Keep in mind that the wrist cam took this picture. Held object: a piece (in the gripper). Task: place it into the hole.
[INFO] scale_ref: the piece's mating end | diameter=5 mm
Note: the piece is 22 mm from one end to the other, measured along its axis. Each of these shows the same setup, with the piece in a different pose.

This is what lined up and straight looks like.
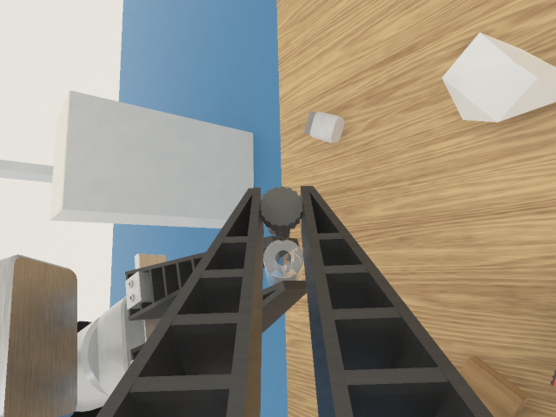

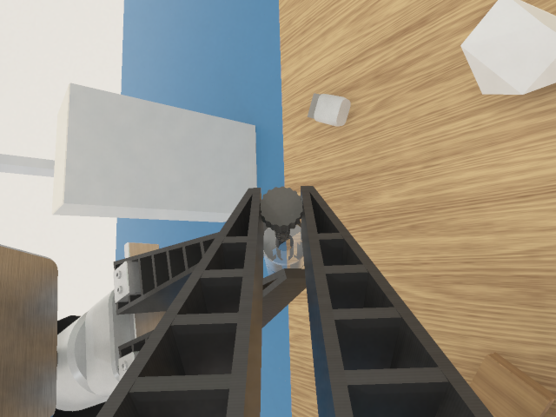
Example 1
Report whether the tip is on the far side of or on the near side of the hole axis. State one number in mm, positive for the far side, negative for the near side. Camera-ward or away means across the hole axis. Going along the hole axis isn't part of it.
1.0
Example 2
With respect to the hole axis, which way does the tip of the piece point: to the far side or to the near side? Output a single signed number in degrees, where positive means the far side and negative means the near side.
-1

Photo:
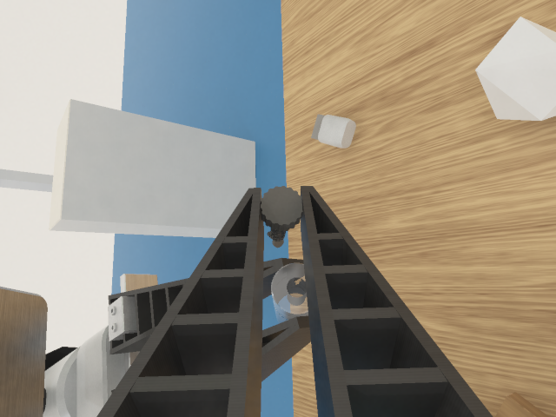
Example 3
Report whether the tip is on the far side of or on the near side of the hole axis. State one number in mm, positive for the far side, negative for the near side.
17.2

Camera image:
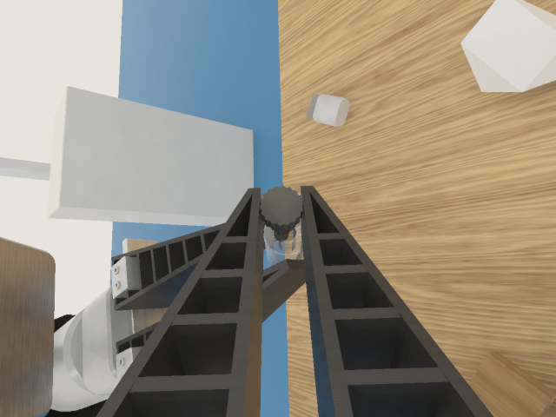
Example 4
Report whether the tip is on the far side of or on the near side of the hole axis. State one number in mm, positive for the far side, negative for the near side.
-1.9
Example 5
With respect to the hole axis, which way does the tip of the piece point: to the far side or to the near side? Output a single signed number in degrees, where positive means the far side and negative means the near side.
-1

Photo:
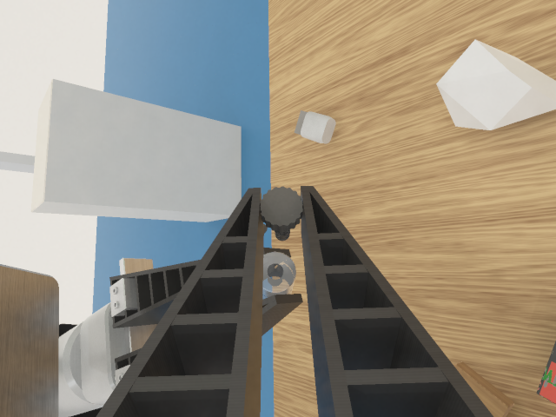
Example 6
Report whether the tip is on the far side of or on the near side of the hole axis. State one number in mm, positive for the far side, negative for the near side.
6.4
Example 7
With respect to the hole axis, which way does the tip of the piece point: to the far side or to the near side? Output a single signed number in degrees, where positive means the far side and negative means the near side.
-1

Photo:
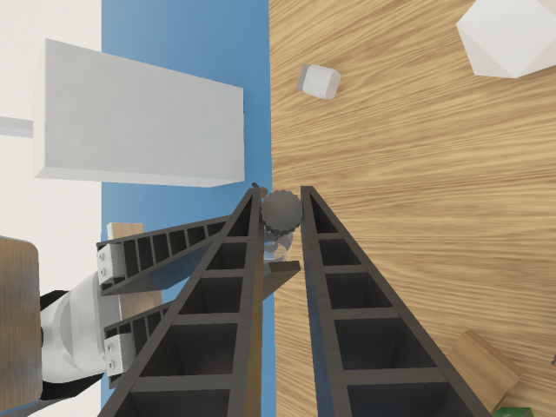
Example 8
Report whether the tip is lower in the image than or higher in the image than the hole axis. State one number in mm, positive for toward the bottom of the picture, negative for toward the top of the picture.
-1.2
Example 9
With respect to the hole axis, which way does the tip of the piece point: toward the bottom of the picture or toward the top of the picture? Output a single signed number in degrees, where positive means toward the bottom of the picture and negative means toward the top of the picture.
0

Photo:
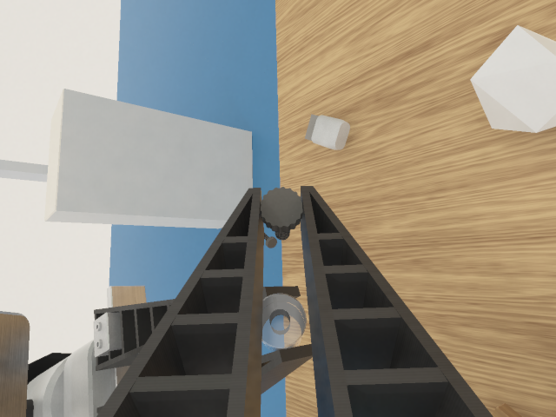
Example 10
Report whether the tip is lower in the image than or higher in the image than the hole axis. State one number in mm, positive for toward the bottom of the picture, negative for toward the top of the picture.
-27.1
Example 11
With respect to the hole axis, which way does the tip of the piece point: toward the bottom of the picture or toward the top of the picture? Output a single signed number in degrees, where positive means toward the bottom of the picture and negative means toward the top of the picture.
-1

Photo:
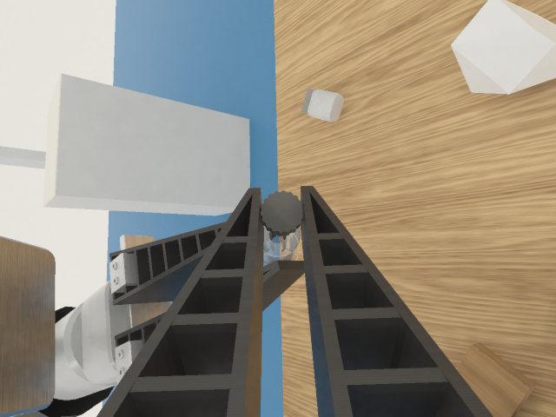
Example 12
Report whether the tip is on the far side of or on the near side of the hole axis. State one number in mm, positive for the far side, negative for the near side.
-1.1
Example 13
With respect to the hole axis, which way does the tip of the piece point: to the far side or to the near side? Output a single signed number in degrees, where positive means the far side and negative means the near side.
7
